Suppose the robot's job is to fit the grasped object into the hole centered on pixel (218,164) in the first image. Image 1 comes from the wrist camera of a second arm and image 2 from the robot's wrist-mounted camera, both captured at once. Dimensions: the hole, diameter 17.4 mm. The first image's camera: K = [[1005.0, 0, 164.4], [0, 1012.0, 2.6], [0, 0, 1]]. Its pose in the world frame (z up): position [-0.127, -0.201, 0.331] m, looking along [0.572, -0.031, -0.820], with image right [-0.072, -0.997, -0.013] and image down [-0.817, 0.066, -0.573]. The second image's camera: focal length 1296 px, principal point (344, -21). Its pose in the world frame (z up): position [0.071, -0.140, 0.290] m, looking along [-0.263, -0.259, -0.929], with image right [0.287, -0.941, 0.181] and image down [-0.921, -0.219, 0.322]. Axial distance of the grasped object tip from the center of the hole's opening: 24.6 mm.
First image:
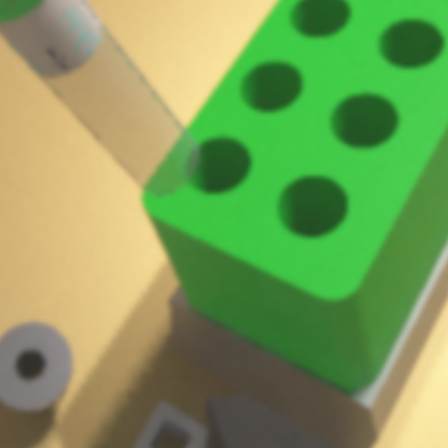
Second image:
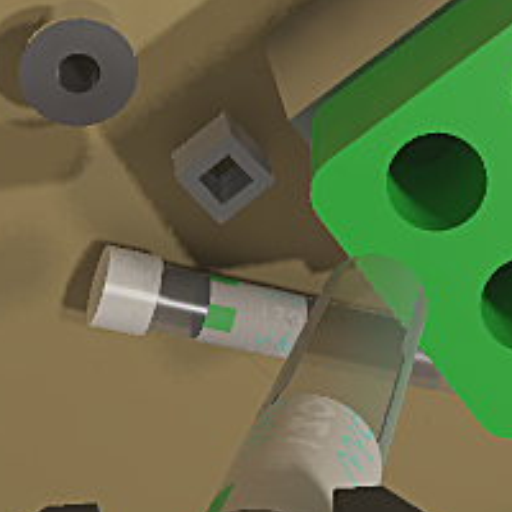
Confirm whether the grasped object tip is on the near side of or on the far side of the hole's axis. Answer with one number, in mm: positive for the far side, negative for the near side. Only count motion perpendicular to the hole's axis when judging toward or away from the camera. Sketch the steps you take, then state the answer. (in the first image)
The first image: tip at (168, 164), hole at (218, 164)
The second image: tip at (375, 302), hole at (436, 182)
Let g be the gap along the axis, d the offset away from the first image's camera, and s the offset to the right in the first image
s ≈ -11.1 mm
In the first image it looks 3.8 mm out along the axis: 0.59 g + 0.81 d + 0.03 s = 3.8
In the second image it looks 14.4 mm out along the axis: 0.28 g - 0.9 d + 0.34 s = 14.4
Solving: g = 24.3 mm, d = -12.6 mm
Answer: -12.6
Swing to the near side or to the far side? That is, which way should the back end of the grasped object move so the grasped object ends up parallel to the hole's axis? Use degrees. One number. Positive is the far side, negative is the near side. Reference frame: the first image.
+1
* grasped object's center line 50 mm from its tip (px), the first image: (65, 42)
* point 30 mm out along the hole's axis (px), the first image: (192, 92)
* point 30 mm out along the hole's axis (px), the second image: (454, 235)
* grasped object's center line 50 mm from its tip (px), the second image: (312, 460)
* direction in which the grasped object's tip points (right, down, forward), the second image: [0.17, -0.12, 0.98]
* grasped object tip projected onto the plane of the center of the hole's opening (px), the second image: (369, 251)
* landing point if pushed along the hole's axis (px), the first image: (192, 221)
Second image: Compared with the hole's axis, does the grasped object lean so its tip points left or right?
right
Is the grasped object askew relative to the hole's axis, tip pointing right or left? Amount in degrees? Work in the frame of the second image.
right, 11 degrees
